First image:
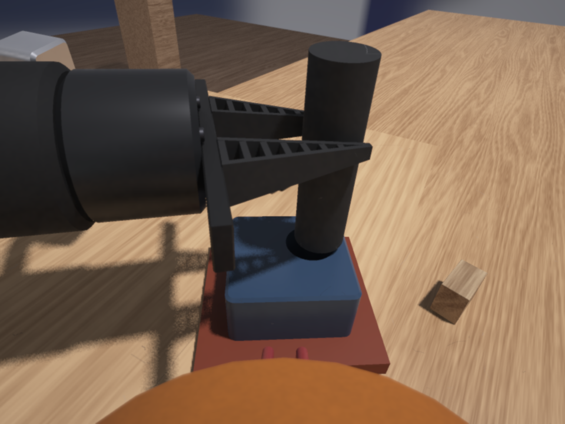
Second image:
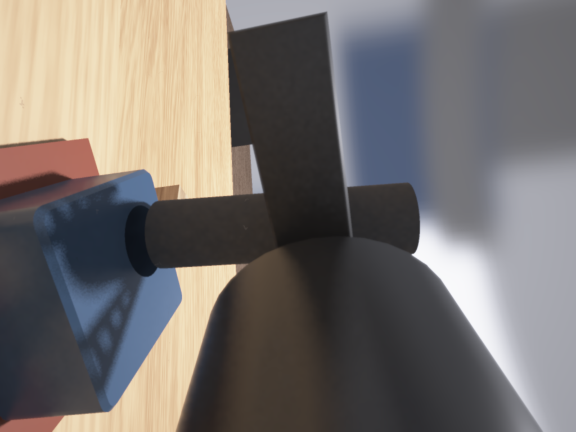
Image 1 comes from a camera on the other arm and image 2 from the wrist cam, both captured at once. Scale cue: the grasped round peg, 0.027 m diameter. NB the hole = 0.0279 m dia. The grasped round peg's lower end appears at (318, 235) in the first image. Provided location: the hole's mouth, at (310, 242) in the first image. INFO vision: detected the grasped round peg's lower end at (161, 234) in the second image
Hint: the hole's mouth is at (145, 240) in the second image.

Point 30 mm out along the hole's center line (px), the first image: (316, 199)
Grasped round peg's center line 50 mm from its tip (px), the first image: (329, 157)
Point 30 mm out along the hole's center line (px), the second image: (220, 231)
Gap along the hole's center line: 5.2 mm
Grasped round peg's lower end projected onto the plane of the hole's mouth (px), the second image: (149, 236)
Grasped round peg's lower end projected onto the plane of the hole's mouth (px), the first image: (317, 242)
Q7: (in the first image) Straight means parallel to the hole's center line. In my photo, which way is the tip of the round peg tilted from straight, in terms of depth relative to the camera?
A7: Away from the camera
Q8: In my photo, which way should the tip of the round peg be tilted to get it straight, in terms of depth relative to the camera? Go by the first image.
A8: Toward the camera
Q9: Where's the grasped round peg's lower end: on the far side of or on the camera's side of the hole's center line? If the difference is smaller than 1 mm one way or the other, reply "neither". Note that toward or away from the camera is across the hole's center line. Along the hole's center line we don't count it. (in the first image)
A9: Far side
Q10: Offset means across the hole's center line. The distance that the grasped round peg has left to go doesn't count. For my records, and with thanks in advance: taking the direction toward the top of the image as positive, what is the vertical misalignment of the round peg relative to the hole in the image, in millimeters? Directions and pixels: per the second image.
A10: +1.6 mm
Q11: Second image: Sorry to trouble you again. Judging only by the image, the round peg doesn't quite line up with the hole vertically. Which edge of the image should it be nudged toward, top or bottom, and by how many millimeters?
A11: Bottom, 1.6 mm
